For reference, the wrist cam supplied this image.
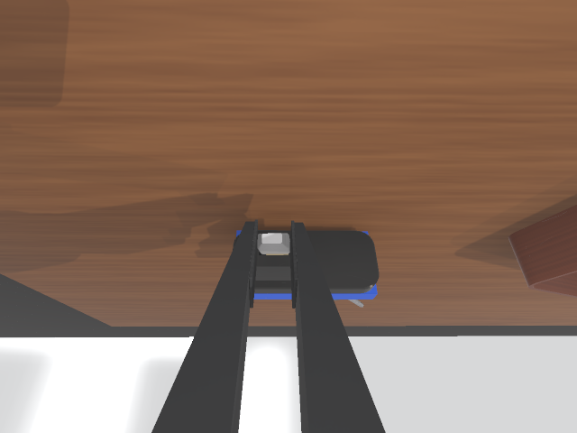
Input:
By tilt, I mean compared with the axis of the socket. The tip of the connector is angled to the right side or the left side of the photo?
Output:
It is angled to the right side.
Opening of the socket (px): x=269, y=251
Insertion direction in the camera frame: [-0.02, 0.51, 0.86]
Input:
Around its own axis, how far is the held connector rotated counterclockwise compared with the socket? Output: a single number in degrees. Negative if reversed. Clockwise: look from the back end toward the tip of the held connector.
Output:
0
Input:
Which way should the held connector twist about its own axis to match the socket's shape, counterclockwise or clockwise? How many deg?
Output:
0°
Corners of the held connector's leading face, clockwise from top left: x=266, y=247, x=288, y=246, x=288, y=255, x=266, y=255
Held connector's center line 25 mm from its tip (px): x=272, y=240
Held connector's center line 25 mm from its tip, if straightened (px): x=276, y=229
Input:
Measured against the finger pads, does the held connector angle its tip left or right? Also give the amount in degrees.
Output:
Right, 5°
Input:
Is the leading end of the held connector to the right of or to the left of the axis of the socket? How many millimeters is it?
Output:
Right, 4.1 mm
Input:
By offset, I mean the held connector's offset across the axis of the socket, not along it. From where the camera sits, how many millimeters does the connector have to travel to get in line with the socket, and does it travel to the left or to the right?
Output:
4.1 mm, to the left
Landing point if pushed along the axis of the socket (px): x=277, y=255
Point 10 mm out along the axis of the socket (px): x=269, y=243
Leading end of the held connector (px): x=277, y=251
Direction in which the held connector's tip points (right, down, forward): [0.05, 0.30, 0.95]
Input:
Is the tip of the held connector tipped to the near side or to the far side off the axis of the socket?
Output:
Far side
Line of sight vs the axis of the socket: 25°
